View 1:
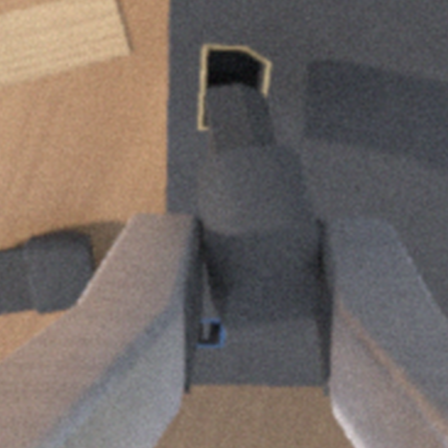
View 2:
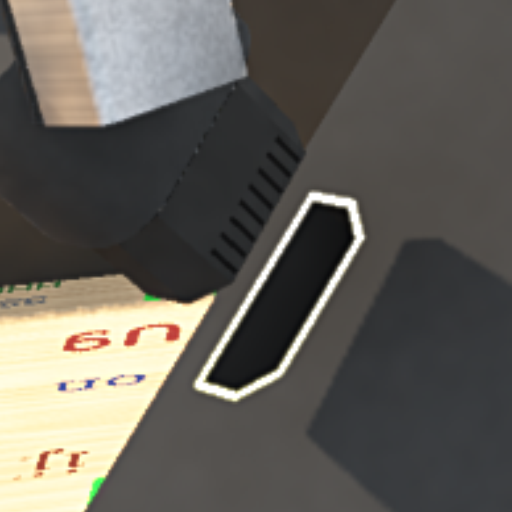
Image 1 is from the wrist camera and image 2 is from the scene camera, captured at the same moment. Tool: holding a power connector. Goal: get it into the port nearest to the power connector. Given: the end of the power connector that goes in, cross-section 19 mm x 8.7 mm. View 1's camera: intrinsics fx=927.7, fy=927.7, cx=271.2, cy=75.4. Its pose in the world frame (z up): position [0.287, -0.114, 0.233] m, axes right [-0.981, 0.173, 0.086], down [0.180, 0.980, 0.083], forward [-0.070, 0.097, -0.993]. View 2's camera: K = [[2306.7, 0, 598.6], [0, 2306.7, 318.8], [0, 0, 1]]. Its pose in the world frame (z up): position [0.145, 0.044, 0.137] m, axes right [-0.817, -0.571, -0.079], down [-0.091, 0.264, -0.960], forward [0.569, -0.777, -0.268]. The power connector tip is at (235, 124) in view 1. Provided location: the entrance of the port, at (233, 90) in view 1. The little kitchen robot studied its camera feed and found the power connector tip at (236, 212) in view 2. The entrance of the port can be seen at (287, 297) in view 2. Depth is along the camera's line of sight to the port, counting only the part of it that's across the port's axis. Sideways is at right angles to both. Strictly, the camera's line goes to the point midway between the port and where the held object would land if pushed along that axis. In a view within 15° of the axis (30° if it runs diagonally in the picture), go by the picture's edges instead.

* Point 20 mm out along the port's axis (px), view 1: (233, 196)
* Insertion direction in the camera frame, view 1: [-0.03, -0.76, 0.65]
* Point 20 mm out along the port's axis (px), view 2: (128, 170)
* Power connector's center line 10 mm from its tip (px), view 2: (166, 147)
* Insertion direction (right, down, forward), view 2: [0.57, 0.52, 0.63]
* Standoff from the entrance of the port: 9 mm
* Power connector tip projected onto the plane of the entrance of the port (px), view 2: (305, 268)
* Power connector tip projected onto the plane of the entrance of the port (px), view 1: (235, 78)
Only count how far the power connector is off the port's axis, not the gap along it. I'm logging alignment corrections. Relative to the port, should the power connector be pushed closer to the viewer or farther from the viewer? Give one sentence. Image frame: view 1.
It should be pushed farther from the viewer.
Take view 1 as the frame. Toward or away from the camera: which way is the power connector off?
Toward the camera
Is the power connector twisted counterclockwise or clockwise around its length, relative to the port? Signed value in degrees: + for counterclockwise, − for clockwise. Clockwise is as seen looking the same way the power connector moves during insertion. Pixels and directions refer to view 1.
+4
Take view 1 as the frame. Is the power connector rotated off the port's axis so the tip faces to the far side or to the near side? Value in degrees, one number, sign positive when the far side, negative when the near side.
+1
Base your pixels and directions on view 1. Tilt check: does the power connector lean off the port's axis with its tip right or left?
Left
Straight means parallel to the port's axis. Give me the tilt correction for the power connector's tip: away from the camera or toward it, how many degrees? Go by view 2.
Toward the camera, 8°
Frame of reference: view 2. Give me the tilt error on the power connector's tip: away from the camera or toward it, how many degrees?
Away from the camera, 8°
